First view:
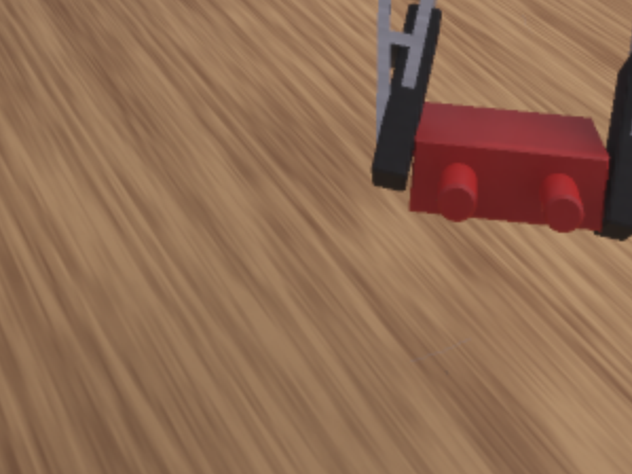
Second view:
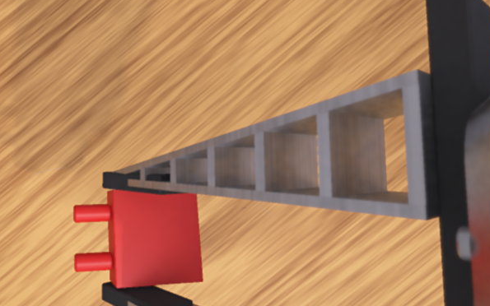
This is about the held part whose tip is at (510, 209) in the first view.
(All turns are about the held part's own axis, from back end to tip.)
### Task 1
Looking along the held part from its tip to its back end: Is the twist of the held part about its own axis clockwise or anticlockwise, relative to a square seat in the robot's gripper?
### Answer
Anticlockwise
